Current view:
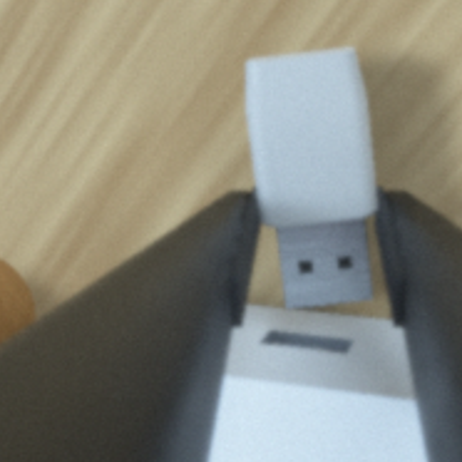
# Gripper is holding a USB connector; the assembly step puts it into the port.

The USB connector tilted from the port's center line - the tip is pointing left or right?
Right
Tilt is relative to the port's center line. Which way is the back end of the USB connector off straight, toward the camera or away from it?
Away from the camera, by 3°.
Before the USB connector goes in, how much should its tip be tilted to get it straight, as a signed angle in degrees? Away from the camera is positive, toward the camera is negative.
+3°
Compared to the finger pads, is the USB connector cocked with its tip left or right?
Right
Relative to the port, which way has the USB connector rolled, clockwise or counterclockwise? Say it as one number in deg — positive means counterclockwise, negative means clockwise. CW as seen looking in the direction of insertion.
16
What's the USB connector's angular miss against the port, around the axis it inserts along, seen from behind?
16 degrees counterclockwise
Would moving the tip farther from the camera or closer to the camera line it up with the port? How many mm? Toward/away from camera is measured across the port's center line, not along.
Closer, 3.2 mm
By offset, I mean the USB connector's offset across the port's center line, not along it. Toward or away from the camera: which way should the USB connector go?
Toward the camera
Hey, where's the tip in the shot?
[329, 299]
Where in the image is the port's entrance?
[307, 341]
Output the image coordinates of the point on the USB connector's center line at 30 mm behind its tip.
[304, 82]
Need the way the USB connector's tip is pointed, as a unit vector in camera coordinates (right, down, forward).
[0.11, 0.96, 0.25]
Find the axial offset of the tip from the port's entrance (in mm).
4.9 mm
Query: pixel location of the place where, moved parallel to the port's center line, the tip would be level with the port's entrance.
[329, 332]
